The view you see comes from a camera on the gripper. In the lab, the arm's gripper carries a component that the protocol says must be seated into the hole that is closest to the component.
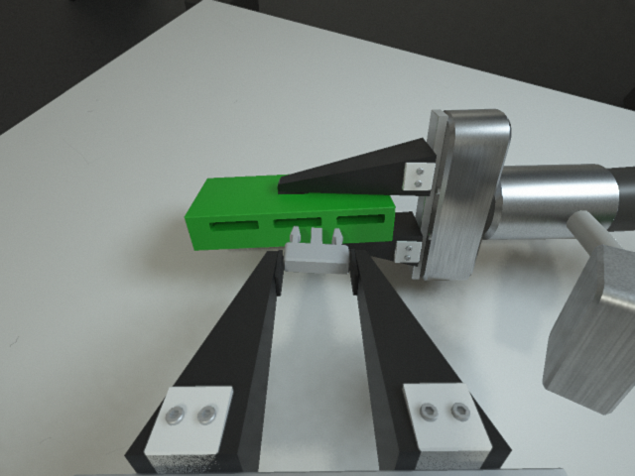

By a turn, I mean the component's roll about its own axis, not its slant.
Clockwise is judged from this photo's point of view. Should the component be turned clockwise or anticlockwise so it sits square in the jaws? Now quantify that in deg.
Anticlockwise, 4°
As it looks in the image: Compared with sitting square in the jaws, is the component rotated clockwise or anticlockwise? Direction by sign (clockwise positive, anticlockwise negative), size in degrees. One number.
4
